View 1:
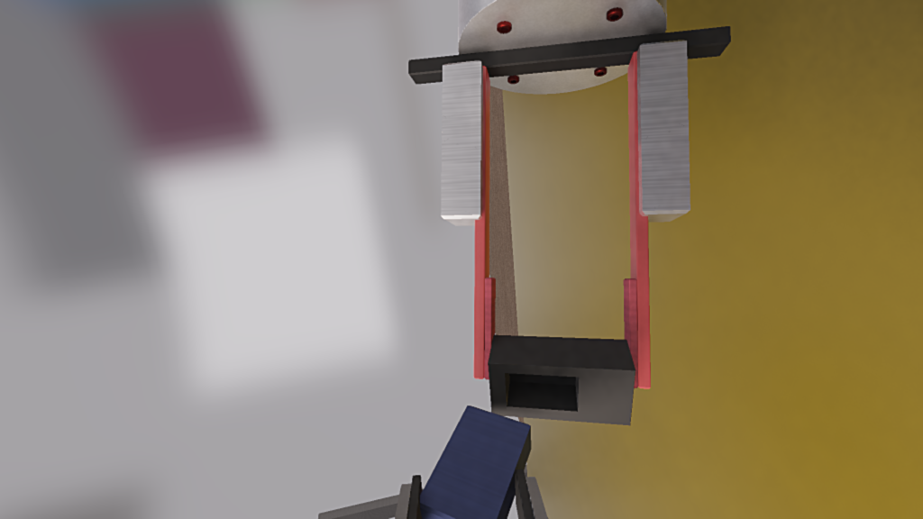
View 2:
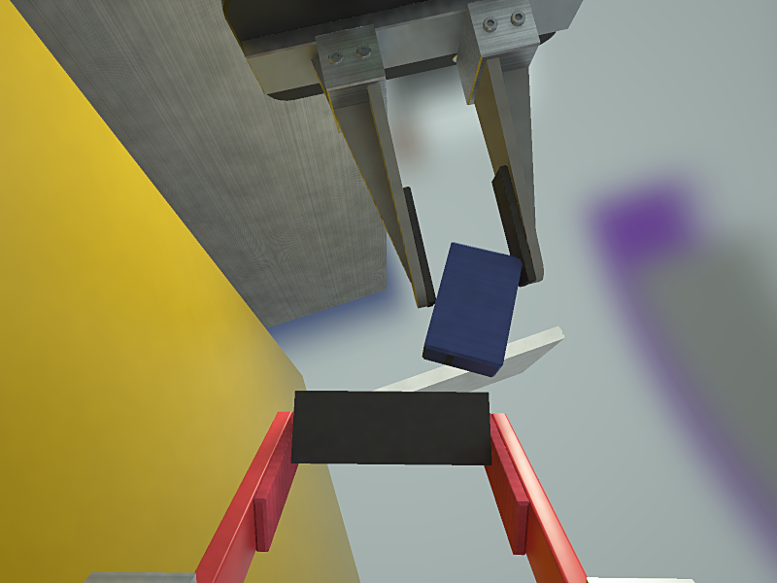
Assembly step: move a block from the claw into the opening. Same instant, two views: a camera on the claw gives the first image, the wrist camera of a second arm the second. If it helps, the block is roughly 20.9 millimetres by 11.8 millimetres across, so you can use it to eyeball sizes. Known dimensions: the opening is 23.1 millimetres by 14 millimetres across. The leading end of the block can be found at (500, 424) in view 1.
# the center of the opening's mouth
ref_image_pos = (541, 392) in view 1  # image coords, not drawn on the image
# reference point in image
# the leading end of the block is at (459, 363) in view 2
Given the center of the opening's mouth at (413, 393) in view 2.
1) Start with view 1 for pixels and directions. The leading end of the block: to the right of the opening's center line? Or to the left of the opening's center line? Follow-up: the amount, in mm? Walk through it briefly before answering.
Tip at (500, 424), opening at (541, 392)
Gap along the axis ≈ 8.4 mm
Pushed straight in, it lands at (502, 405)
Its miss has a component of 37.6 px to the left
Scale that way ≈ 3.08 px/mm
Offset = 37.6 / 3.08 = 12.2 mm
Answer: left, 12.2 mm
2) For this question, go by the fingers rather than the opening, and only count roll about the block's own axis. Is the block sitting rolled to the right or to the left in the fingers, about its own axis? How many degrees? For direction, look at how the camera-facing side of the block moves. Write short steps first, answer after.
Across its tip, its midline runs from (472, 415) to (529, 434)
Square in the fingers, that would run from (472, 414) to (529, 436)
So it's rolled about 5° to the left
Answer: left, 5 degrees
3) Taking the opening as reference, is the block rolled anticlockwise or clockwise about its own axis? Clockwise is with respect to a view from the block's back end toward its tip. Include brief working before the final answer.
Across its tip, its midline runs from (472, 415) to (529, 434)
Matched to the opening, that would run from (472, 416) to (529, 434)
So it's rolled about 2° clockwise
Answer: clockwise
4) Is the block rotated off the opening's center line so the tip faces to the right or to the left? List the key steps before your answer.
Tip at (500, 424)
20 mm back along its center line: (474, 483)
If it were straight, that would be at (492, 480)
The difference has a component of 17.9 px to the left
At about 3.6 px/mm, that's 17.9 / 3.6 = 5.0 mm
Its back end leans asin(5.0 / 20) = 14° that way, so its tip points to the right
Answer: right
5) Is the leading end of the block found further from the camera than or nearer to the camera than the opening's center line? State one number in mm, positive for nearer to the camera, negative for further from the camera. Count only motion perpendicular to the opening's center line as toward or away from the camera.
-7.9
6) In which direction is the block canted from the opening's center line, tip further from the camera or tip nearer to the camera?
nearer
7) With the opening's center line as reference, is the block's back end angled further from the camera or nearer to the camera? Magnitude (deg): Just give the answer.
further, 11 degrees
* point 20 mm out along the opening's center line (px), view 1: (540, 441)
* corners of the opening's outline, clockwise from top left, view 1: (504, 373), (578, 377), (577, 411), (506, 406)
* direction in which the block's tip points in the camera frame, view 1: [0.42, -0.53, 0.73]
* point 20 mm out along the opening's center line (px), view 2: (413, 316)
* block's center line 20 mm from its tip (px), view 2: (474, 298)
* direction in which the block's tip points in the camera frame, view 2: [-0.27, 0.88, -0.39]
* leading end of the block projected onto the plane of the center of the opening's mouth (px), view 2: (460, 395)
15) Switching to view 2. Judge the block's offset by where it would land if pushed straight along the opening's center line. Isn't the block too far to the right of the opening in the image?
Yes
